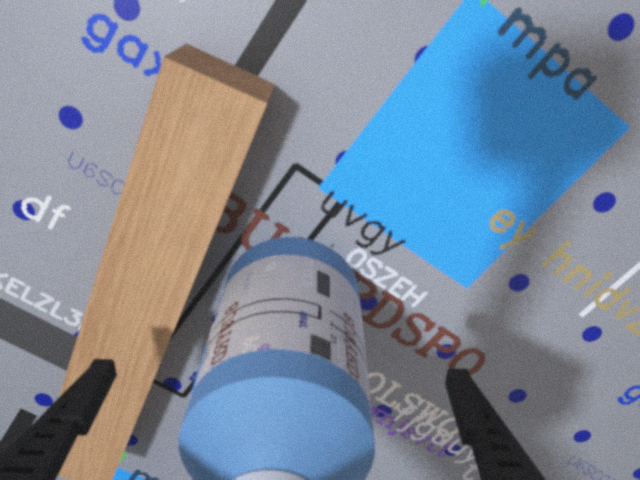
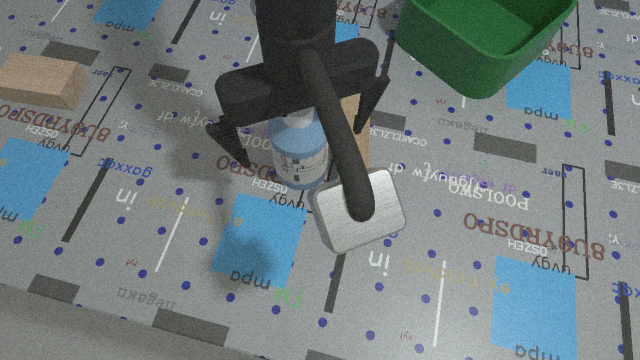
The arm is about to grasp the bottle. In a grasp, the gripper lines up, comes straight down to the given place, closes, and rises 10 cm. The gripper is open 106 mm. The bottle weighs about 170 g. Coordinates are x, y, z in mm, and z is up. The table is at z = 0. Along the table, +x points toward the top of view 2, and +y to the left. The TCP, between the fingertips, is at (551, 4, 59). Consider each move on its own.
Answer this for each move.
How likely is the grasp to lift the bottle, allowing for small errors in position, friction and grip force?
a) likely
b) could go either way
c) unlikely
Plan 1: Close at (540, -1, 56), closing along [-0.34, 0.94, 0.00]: c
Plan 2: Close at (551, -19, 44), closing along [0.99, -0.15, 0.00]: c
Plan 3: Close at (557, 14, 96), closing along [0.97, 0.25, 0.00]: b
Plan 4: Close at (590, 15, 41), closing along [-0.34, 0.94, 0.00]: c
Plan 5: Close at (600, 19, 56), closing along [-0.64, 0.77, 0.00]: c
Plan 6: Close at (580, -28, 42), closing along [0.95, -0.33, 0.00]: c
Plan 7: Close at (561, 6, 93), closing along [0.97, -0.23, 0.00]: a
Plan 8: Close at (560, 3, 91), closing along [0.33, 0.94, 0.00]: a
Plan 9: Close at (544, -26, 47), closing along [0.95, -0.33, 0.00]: c
